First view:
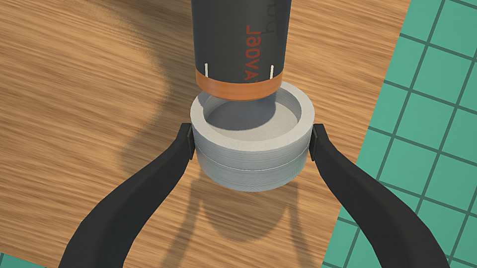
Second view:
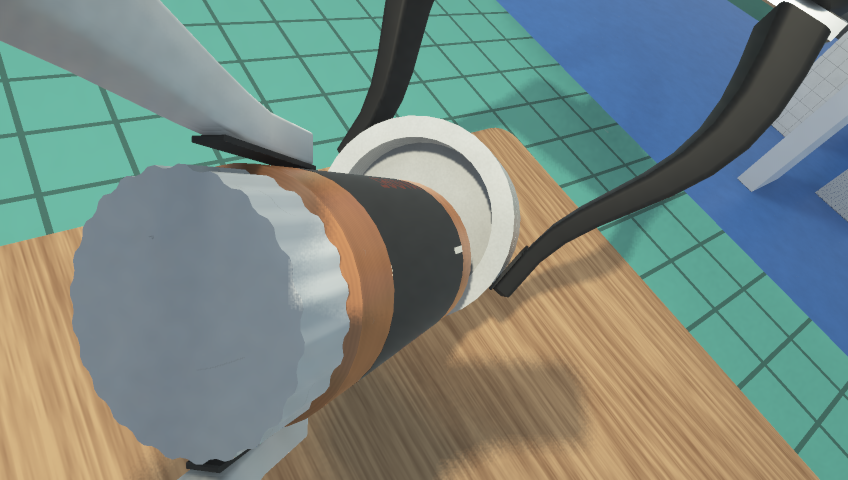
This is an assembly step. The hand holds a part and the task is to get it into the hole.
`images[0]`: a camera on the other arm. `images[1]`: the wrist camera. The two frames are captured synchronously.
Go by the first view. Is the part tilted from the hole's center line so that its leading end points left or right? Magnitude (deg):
left, 2 degrees
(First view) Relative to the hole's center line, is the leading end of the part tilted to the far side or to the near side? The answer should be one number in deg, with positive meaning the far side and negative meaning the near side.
-5
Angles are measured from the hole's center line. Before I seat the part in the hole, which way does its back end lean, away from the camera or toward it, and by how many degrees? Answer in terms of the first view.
Away from the camera, by 5 degrees.
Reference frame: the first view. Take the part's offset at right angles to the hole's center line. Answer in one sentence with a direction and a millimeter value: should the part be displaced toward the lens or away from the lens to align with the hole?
It should be displaced 9 mm toward the lens.
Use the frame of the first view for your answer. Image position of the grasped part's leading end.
(239, 81)
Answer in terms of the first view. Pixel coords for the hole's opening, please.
(252, 107)
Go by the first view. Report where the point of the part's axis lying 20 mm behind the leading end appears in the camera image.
(239, 46)
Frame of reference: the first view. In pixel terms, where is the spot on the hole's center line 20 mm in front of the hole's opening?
(252, 75)
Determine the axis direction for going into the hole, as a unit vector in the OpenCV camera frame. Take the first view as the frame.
[0.02, 0.75, 0.66]
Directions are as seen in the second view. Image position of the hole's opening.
(410, 218)
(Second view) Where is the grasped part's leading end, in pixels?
(399, 255)
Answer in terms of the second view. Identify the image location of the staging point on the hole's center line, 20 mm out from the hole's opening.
(390, 218)
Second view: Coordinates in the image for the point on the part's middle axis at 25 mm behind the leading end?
(362, 265)
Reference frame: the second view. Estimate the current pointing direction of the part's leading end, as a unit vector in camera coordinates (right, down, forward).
[0.34, -0.07, 0.94]
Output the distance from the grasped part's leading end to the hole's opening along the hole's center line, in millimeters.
11 mm
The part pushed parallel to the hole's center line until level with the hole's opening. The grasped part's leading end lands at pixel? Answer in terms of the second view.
(409, 253)
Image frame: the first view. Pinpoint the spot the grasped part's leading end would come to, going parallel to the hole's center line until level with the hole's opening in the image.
(239, 98)
